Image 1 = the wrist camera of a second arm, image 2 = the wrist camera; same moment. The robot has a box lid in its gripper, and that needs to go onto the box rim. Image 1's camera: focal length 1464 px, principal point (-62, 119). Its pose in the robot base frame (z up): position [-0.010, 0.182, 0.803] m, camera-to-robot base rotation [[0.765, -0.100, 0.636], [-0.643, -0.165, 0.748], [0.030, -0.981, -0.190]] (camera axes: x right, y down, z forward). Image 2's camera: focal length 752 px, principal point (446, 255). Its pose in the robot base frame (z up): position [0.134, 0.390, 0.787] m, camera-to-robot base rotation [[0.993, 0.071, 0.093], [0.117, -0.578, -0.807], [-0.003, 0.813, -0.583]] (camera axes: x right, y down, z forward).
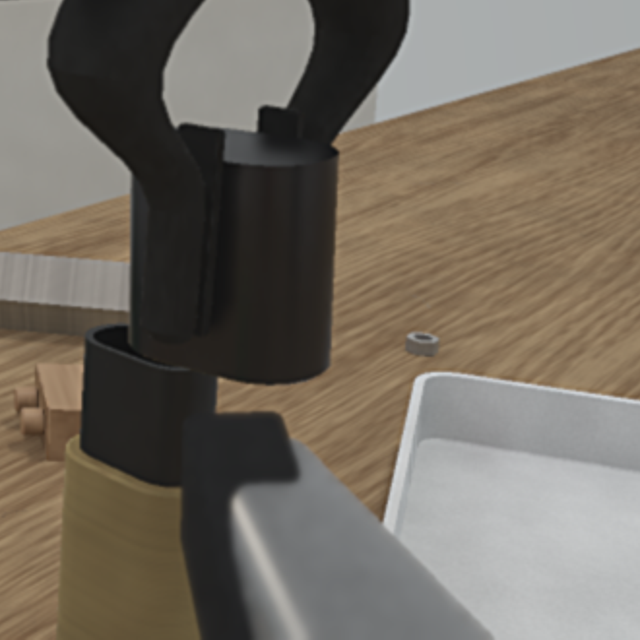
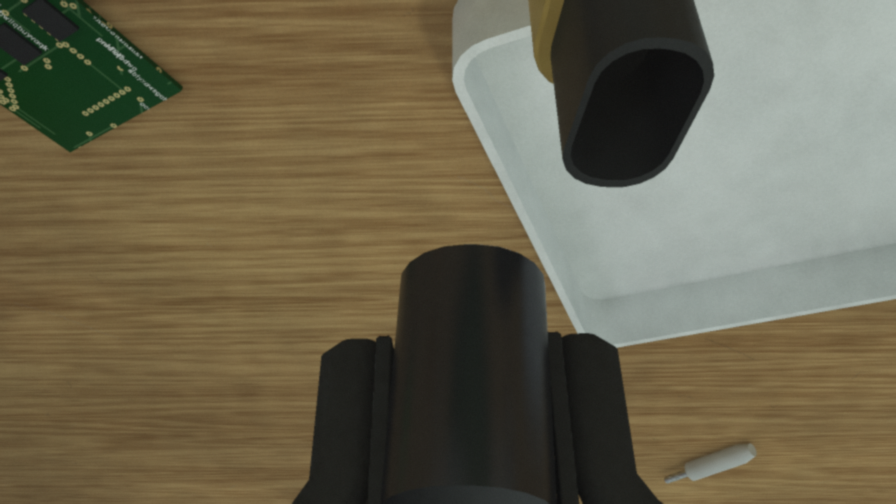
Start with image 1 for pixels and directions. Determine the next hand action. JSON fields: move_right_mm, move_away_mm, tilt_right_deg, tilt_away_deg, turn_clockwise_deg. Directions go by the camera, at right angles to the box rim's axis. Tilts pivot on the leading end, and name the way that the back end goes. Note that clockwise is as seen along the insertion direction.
{"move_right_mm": -11.3, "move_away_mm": 28.8, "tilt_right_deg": 2, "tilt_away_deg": 1, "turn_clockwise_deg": 9}

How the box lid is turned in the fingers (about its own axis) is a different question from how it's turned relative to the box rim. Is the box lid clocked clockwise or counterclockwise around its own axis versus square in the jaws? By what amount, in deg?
0.0°

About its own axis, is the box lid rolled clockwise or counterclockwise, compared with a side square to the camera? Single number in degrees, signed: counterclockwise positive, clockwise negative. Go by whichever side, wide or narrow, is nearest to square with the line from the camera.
-29.7
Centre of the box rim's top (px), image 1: (150, 345)
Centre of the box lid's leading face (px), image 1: (227, 352)
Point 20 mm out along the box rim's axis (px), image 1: (158, 226)
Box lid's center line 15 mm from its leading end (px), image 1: (230, 249)
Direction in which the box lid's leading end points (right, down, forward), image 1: [0.01, 0.98, 0.20]
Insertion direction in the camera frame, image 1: [-0.03, 0.98, 0.19]
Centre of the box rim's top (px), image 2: (633, 120)
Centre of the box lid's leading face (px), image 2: (472, 308)
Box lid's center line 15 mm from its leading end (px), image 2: (470, 409)
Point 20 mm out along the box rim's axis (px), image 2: (661, 261)
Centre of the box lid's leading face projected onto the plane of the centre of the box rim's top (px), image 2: (471, 247)
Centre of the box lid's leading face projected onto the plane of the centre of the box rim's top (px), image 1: (222, 420)
